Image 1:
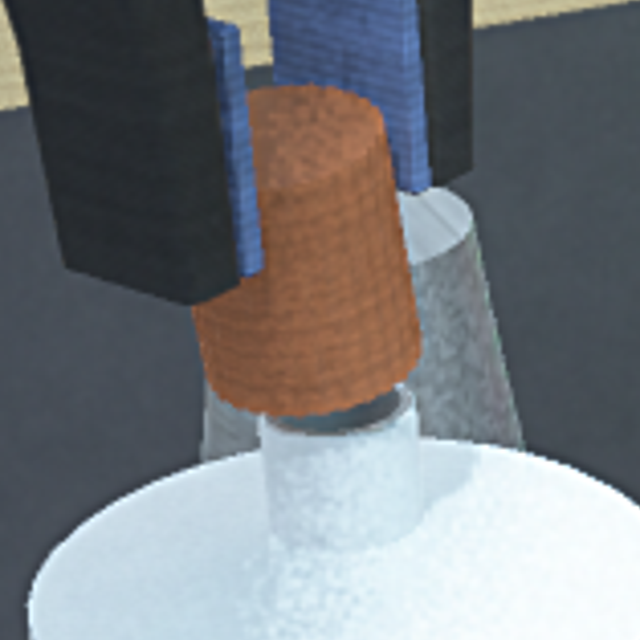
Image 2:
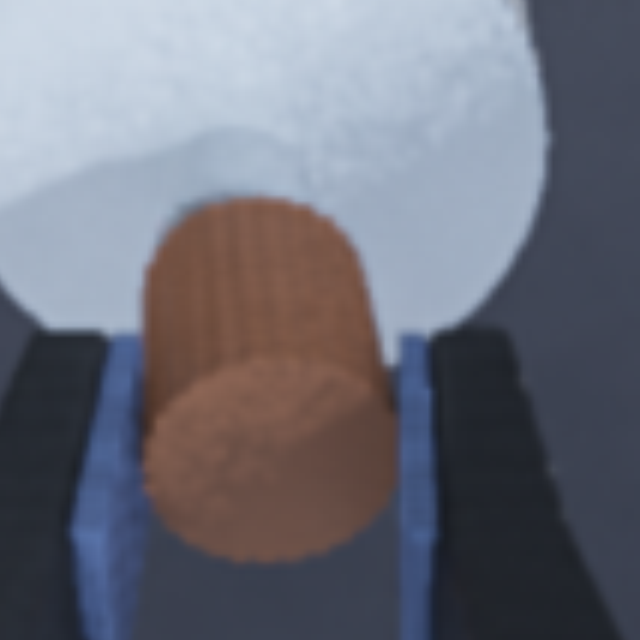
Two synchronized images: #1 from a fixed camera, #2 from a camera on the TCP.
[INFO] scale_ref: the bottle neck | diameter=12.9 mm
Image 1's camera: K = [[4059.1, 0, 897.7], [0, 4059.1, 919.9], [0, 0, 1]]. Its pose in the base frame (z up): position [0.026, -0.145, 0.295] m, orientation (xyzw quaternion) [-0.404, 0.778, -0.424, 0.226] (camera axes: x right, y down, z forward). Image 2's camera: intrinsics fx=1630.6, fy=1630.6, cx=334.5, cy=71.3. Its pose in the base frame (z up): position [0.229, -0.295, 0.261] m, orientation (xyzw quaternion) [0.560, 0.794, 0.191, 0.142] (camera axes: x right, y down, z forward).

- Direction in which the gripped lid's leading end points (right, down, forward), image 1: [0.08, 0.78, 0.62]

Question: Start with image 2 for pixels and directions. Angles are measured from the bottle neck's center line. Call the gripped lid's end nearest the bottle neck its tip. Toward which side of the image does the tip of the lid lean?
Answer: Left

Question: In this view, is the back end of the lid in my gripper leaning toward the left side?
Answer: No
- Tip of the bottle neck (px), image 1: (336, 403)
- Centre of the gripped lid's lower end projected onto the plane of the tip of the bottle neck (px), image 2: (257, 257)
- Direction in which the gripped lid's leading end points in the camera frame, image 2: [-0.11, -0.46, 0.88]
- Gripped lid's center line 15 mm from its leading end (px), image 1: (282, 194)
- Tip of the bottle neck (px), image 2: (231, 258)
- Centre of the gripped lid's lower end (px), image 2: (254, 291)
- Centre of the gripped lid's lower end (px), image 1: (314, 359)
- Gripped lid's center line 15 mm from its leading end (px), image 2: (268, 415)
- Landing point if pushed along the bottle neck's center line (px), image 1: (319, 412)
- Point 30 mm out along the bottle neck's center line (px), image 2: (199, 522)
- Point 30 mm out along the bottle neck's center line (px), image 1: (304, 52)

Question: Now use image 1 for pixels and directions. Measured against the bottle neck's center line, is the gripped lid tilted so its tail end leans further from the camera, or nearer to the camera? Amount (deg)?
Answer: 5 deg nearer

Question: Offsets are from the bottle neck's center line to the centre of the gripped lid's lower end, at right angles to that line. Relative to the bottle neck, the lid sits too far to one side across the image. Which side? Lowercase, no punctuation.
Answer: left

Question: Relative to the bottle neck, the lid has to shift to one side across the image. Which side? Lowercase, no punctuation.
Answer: right
